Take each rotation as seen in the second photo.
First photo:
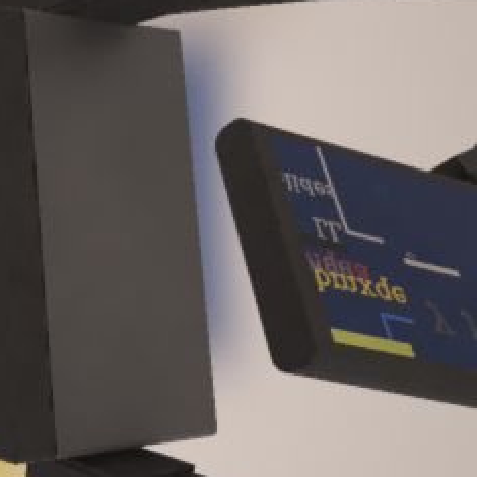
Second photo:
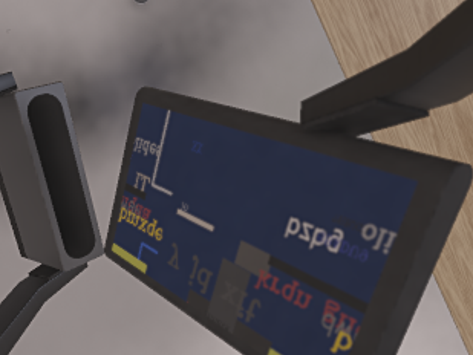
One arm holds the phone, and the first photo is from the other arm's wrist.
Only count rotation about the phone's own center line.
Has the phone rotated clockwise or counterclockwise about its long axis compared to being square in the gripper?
counterclockwise
